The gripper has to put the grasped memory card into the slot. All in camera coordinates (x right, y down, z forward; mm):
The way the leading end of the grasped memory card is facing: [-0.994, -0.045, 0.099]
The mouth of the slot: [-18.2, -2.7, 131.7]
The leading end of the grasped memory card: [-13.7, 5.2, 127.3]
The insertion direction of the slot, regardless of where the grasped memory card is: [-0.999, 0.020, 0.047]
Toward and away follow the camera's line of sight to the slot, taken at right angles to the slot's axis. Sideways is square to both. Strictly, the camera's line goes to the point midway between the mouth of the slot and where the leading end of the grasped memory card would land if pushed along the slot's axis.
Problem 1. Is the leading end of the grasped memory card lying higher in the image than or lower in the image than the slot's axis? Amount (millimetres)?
lower, 8.1 mm

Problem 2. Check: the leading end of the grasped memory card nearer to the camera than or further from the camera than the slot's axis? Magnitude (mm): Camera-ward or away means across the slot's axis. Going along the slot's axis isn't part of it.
nearer, 4.2 mm

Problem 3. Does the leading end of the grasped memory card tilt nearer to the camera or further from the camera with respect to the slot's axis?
further

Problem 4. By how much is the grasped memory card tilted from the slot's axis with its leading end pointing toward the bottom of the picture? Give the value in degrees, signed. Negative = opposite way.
-4
